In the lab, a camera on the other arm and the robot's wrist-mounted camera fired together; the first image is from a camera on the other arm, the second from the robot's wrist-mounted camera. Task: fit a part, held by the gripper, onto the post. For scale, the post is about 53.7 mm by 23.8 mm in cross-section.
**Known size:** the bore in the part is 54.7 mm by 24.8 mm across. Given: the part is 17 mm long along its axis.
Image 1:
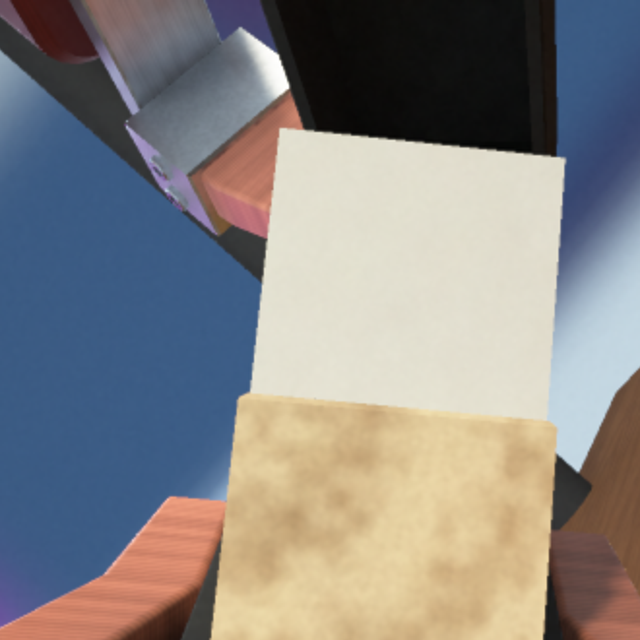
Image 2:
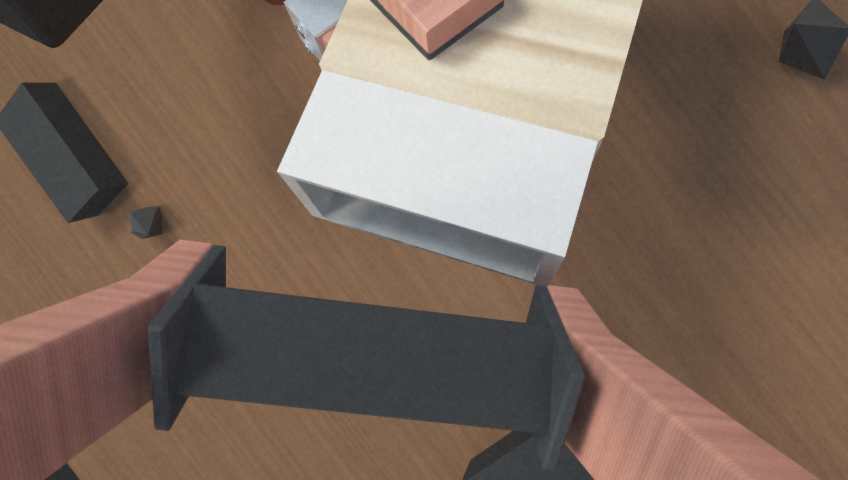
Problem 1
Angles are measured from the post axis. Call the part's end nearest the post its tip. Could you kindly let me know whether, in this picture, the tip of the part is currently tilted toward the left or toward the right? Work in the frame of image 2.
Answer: The tip is tilted toward the left.

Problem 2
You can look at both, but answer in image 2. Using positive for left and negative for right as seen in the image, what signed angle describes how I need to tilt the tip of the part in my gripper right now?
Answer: -13°

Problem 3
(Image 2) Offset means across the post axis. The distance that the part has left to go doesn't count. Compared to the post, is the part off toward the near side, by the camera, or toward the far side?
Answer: Toward the near side, 1.1 mm.

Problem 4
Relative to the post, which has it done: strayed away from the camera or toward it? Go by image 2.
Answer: toward

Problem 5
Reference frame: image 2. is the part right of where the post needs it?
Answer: no

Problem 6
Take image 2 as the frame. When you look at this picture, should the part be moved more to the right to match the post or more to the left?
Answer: right
